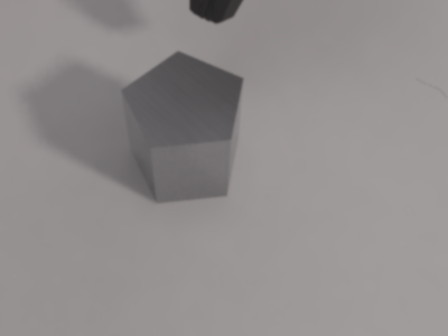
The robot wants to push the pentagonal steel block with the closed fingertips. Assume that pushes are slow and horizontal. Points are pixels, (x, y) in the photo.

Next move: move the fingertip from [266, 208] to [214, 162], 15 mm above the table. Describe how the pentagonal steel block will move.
It slides along with almost no turn.
